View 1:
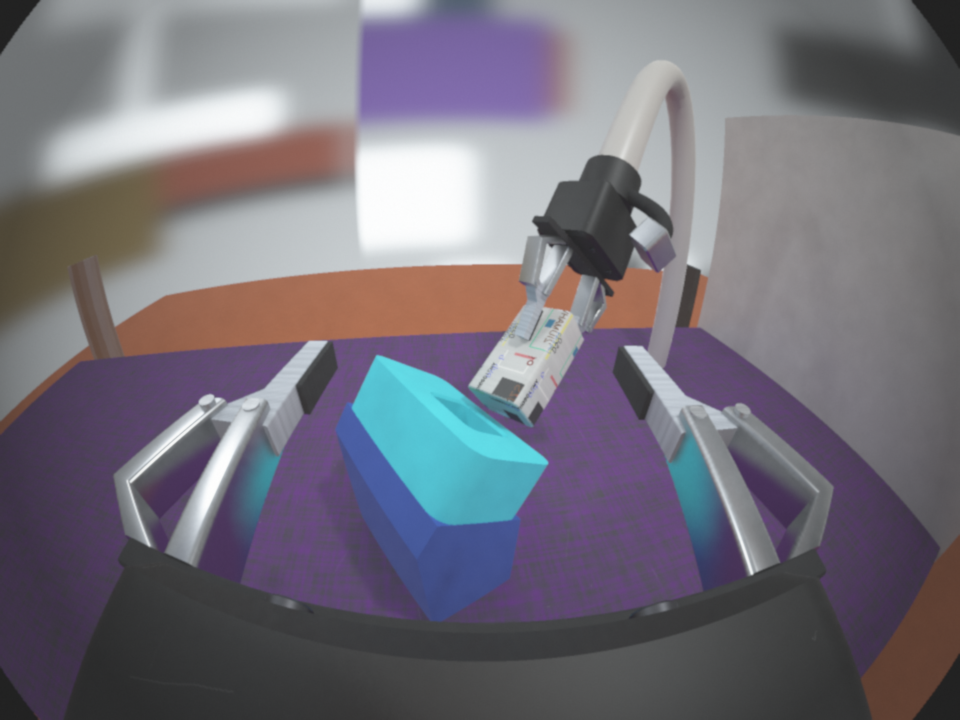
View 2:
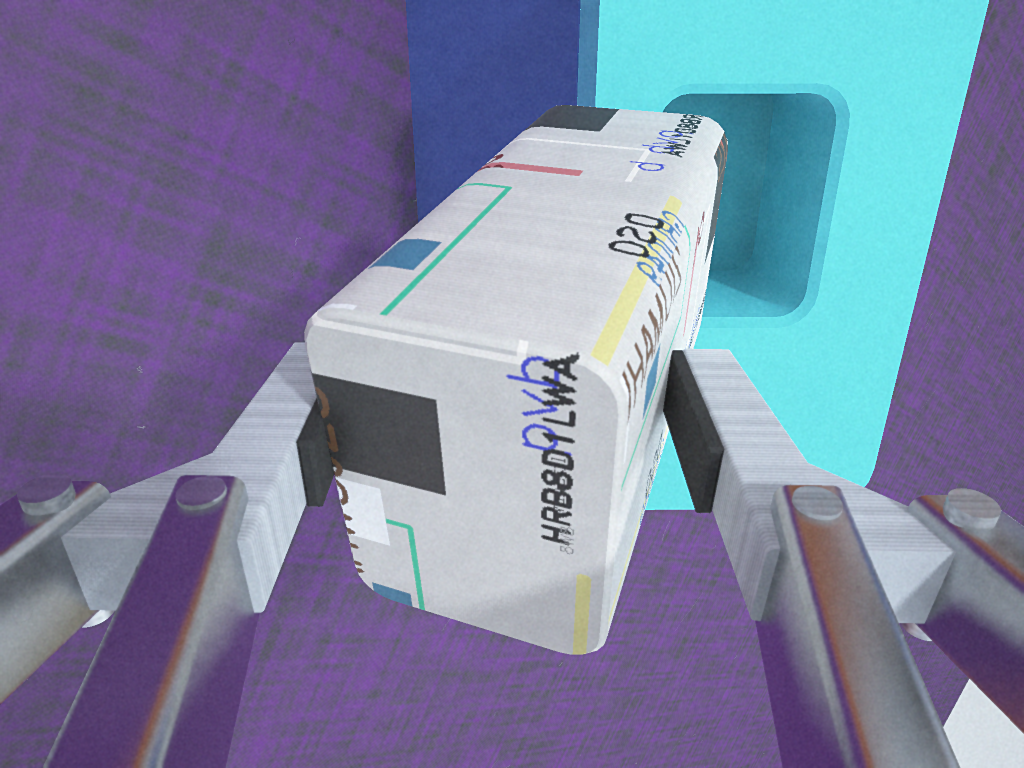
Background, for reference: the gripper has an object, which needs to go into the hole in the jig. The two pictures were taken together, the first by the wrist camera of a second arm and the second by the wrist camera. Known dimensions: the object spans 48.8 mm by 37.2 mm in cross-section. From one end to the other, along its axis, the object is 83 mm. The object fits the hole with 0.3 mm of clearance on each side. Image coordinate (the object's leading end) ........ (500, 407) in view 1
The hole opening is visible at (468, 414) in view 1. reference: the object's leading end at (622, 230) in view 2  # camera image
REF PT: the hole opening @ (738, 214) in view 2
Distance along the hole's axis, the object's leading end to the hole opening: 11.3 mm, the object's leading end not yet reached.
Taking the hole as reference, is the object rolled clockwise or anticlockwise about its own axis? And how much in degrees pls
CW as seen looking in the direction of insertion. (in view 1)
Clockwise, 1 degree
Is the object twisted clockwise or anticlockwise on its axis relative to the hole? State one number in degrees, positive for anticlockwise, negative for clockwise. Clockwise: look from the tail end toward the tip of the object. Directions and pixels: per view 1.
-1
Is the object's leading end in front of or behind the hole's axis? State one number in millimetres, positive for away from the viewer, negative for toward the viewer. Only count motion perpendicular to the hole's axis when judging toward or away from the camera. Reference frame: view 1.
21.5
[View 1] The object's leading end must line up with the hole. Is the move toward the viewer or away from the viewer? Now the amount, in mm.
Toward, 21.5 mm
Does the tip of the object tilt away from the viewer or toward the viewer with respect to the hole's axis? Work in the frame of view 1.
Toward
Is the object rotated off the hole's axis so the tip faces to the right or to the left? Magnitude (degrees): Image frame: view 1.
Left, 5 degrees
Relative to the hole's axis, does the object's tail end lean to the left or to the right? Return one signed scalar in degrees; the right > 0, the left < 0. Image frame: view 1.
5
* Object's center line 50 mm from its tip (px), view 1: (534, 354)
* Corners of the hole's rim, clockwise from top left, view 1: (429, 391), (466, 403), (508, 436), (471, 428)
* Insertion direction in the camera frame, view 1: [-0.47, 0.88, 0.08]
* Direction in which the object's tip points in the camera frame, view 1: [-0.55, 0.78, -0.31]
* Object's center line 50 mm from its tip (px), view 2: (547, 358)
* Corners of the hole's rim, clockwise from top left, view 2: (662, 93), (845, 93), (804, 319), (644, 320)
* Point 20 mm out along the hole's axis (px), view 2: (767, 235)
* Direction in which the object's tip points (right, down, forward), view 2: [0.35, -0.56, 0.75]
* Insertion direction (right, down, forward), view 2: [0.00, -0.42, 0.91]
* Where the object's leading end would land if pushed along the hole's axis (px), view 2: (615, 218)
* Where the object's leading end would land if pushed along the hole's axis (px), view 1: (492, 420)
